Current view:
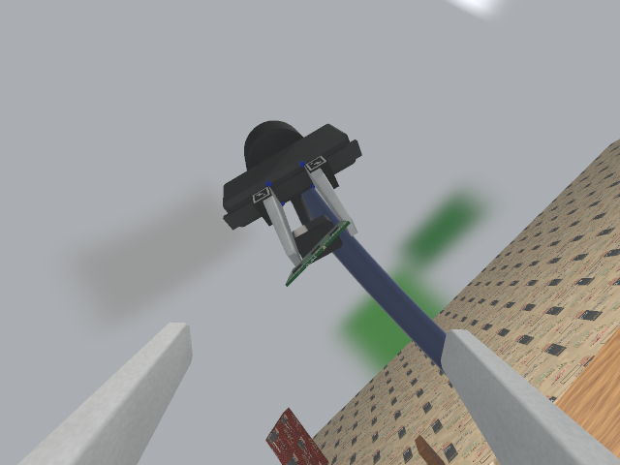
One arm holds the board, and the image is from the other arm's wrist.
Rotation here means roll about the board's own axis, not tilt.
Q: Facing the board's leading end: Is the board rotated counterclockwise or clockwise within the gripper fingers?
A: counterclockwise
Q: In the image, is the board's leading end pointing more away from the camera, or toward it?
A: toward
